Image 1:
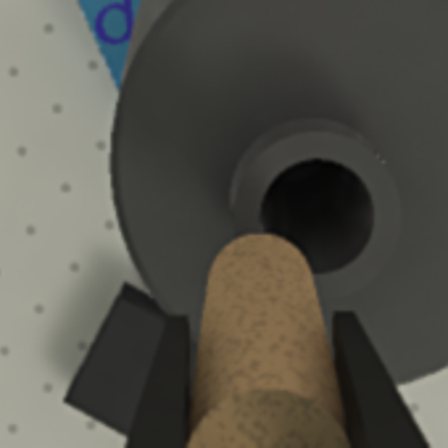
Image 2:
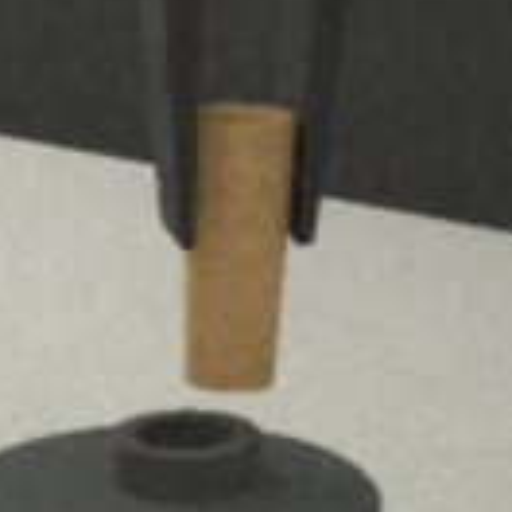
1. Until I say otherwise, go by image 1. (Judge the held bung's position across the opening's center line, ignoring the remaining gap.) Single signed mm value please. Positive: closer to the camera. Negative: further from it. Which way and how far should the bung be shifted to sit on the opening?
4.4

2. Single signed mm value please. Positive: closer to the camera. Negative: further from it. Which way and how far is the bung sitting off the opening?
-4.4

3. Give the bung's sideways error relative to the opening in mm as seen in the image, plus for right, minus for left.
-9.1 mm

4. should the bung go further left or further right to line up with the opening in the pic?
further right

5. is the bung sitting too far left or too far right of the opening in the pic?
too far left

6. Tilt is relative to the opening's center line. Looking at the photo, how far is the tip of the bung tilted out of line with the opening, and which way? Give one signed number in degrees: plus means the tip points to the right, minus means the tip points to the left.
4°

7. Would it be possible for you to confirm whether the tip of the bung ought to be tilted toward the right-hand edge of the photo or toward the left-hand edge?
It ought to be tilted toward the left-hand edge.
